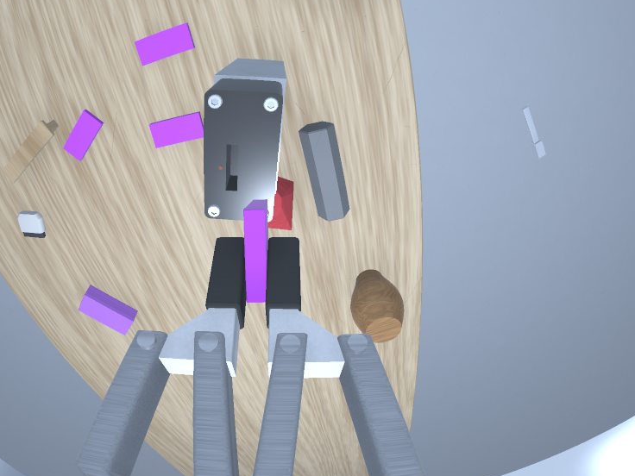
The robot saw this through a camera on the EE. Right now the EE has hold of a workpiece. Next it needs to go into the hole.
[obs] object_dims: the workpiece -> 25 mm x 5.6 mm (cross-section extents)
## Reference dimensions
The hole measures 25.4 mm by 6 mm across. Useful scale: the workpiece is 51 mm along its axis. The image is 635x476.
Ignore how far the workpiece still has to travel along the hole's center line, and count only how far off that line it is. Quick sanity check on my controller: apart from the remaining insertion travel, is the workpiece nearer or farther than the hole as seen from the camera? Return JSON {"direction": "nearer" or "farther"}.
{"direction": "farther"}
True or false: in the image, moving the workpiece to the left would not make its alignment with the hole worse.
True
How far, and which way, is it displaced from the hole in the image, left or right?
18 mm right
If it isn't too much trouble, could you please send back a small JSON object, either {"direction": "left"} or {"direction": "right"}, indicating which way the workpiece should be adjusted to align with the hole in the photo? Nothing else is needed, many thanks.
{"direction": "left"}
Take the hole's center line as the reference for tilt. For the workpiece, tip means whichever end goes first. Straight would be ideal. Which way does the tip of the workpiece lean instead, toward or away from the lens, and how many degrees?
Away from the lens, 24°
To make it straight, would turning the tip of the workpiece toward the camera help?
Yes
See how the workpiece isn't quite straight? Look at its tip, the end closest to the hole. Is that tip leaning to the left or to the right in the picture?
Right
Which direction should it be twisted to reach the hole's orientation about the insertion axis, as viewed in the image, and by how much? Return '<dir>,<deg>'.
clockwise,6
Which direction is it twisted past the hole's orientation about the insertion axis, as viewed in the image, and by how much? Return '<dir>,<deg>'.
counterclockwise,6
